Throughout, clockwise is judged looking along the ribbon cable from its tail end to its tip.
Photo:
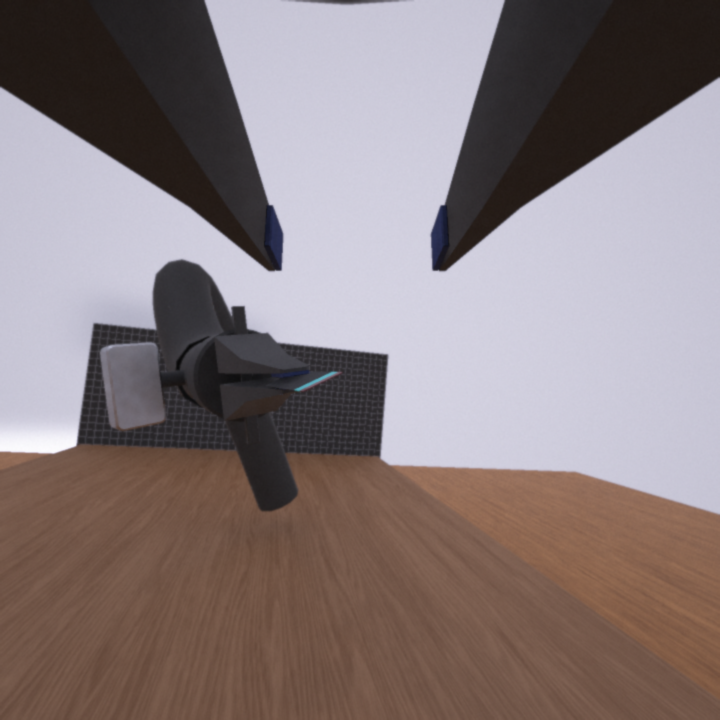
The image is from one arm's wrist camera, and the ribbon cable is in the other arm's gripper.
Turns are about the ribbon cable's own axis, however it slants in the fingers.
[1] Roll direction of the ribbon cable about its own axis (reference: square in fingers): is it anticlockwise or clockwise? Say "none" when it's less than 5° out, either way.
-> clockwise
